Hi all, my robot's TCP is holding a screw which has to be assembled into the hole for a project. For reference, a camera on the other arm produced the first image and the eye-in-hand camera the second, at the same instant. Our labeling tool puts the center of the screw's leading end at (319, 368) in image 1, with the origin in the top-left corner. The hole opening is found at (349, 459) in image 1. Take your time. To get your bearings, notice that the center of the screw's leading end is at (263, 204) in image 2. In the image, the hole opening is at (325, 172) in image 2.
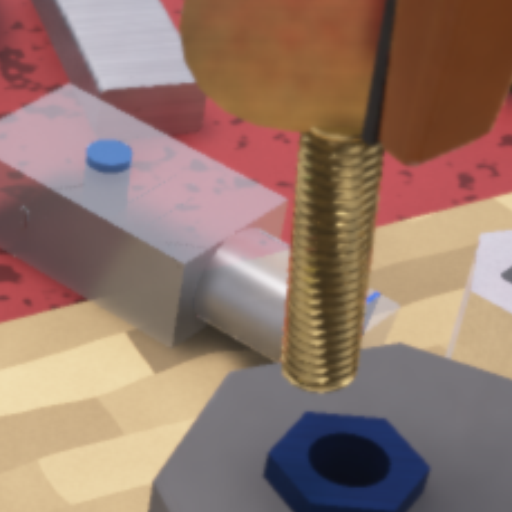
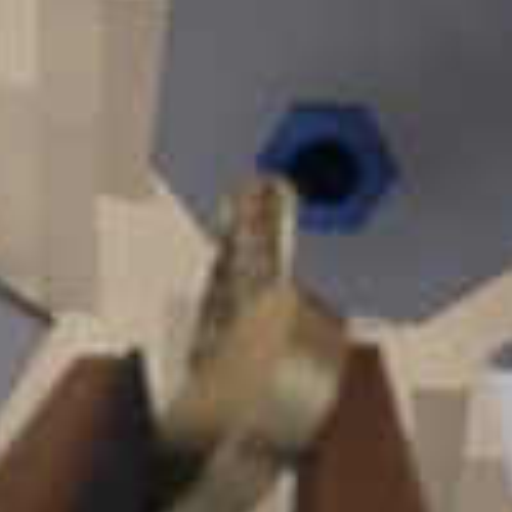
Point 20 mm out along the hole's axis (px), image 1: (388, 304)
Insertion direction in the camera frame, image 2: [0.12, -0.29, 0.95]
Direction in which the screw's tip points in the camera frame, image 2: [0.10, -0.42, 0.90]

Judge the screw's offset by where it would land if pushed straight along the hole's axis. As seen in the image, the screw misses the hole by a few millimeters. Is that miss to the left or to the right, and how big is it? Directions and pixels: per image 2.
To the left, 5.7 mm

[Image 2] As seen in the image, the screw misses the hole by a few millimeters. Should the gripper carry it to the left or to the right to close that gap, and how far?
To the right, 5.7 mm

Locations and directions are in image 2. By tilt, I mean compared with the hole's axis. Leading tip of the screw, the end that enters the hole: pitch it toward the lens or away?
Away

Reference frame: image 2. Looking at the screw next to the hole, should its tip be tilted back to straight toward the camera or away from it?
Its tip should be tilted back away from the camera.
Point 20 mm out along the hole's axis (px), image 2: (311, 234)
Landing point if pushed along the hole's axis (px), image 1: (305, 427)

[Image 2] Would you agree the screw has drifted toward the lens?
No
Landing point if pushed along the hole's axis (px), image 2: (271, 181)
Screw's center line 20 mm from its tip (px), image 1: (334, 214)
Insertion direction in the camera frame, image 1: [-0.02, 0.70, 0.72]
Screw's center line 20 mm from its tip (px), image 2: (244, 300)

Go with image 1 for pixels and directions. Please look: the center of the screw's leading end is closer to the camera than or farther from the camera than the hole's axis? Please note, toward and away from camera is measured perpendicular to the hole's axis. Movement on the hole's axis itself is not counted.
Farther

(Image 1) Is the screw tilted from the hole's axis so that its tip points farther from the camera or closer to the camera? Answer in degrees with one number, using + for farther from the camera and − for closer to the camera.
6.1
